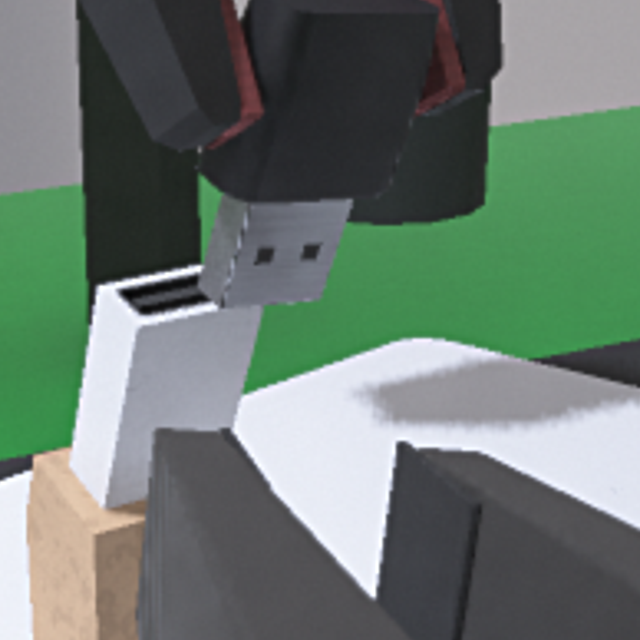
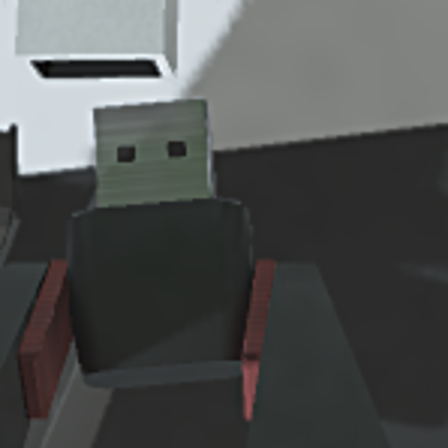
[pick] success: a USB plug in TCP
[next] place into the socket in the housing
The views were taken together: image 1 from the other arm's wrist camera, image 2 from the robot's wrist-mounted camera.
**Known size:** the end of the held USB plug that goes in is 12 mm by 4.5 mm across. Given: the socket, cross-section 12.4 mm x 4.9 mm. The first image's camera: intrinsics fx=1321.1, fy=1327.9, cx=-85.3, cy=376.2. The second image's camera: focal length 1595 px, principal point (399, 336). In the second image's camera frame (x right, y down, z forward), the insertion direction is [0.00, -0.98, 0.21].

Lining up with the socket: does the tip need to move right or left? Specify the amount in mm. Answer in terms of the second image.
5.8 mm left
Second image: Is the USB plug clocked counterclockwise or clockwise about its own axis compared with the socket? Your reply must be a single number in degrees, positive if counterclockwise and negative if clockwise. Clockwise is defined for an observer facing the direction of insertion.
-2
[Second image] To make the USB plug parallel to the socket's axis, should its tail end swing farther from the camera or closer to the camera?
farther
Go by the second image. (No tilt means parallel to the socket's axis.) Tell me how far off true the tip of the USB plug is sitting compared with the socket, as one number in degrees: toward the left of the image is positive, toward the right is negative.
5°
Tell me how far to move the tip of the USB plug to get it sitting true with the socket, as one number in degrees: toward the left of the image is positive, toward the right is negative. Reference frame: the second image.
-5°
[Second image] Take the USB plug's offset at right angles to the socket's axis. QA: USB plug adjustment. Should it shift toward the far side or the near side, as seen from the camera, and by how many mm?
Near side, 4.7 mm
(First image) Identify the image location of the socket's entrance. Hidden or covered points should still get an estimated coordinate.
(181, 292)
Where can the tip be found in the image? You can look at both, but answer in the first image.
(258, 294)
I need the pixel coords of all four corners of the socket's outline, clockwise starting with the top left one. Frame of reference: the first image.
(116, 290), (219, 269), (246, 294), (141, 316)
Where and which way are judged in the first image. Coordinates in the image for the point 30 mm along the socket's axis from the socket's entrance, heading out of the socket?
(240, 3)
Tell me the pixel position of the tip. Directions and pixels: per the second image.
(151, 109)
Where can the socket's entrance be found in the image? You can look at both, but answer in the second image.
(97, 68)
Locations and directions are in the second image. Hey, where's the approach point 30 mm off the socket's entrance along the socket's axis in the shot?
(85, 352)
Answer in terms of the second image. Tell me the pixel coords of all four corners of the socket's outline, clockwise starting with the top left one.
(31, 60), (151, 59), (160, 76), (44, 77)
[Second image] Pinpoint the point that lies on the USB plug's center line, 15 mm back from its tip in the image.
(159, 242)
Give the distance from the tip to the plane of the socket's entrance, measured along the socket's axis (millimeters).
2.4
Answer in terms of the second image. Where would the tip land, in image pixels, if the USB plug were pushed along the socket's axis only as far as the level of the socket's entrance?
(152, 88)
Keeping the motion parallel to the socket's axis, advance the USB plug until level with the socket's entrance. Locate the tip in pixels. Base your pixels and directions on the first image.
(253, 315)
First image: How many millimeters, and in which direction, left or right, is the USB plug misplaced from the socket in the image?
7.4 mm, right
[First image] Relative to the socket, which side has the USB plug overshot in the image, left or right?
Right
